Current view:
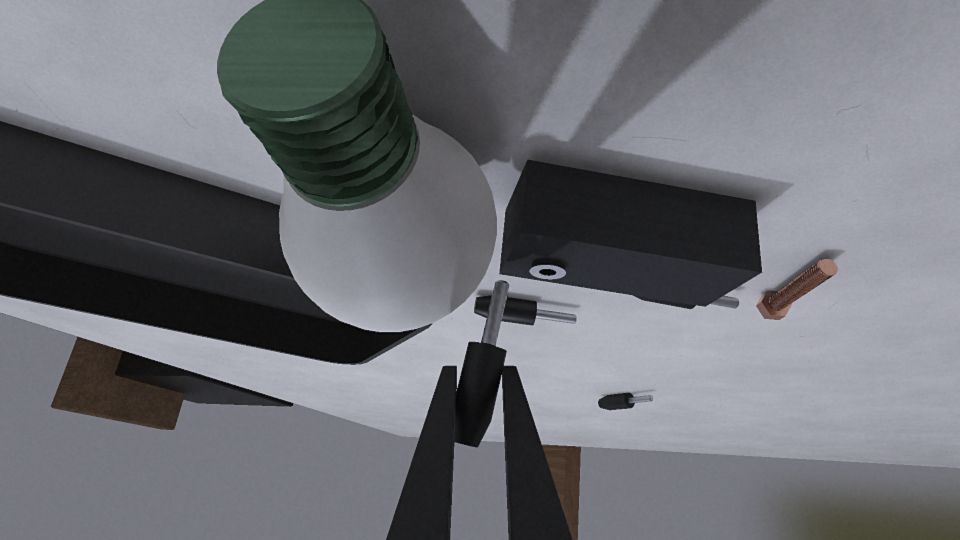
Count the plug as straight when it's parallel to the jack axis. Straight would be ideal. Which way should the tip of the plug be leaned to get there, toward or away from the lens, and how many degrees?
Away from the lens, 7°

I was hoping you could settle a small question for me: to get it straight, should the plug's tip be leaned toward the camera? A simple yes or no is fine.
No

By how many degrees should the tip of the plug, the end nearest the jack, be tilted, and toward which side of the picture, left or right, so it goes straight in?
8° to the left

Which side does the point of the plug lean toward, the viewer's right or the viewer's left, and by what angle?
The viewer's right, 8°

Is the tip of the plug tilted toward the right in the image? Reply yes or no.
yes

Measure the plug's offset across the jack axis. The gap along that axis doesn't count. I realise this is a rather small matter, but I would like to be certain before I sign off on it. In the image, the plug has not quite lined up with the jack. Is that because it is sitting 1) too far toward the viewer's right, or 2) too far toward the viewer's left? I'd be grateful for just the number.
2

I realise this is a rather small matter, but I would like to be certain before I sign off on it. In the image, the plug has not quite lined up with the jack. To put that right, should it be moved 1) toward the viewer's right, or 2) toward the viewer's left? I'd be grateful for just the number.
1
